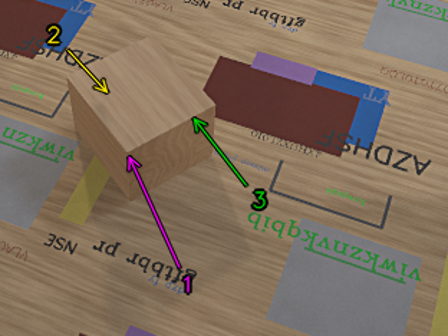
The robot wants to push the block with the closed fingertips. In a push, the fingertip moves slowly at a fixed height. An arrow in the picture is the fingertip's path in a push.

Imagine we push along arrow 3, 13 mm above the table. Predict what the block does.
It slides, and turns counterclockwise by about 30° (seen from above).
